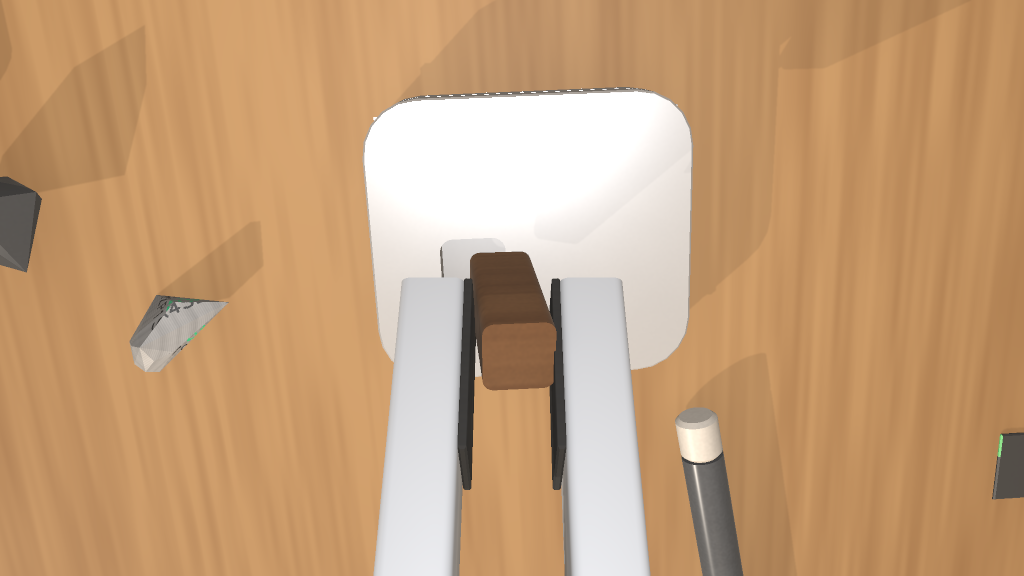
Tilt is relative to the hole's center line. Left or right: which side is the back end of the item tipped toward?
Right
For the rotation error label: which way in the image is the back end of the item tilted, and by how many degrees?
Right, 5°
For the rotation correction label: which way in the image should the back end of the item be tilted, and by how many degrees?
Left, 5°
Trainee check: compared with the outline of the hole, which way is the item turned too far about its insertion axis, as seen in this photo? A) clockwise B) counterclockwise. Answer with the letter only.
A
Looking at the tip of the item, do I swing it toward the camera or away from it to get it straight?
Away
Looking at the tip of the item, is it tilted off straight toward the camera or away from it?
Toward
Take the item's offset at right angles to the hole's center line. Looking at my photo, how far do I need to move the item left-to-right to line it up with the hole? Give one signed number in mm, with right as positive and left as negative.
-5.2 mm
